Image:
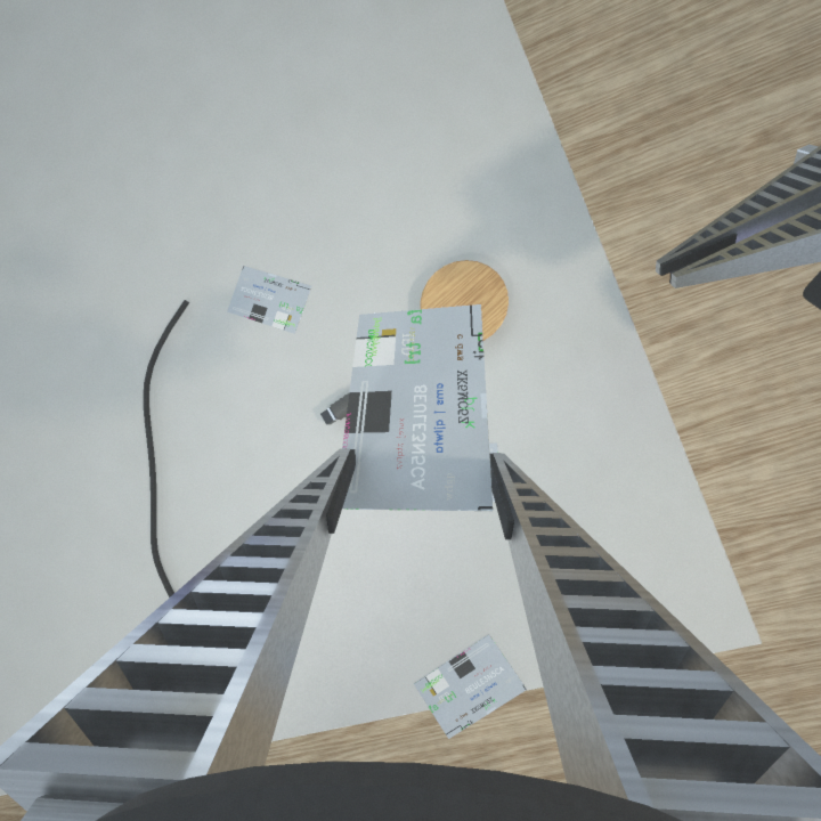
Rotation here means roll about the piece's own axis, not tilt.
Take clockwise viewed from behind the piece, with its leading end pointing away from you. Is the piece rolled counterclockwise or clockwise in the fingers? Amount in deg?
8° counterclockwise

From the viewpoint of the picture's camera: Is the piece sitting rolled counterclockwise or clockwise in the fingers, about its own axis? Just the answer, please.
Counterclockwise

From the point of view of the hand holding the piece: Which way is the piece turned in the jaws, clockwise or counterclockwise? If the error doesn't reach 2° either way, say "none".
Counterclockwise
